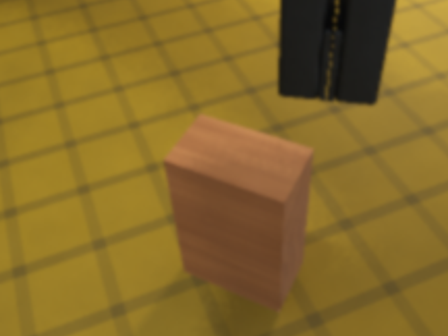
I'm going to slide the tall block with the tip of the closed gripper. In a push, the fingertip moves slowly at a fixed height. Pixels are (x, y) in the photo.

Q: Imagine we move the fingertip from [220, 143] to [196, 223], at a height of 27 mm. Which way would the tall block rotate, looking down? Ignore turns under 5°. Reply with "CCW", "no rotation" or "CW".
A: CCW

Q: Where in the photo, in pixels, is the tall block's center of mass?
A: [241, 217]

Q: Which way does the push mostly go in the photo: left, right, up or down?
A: down
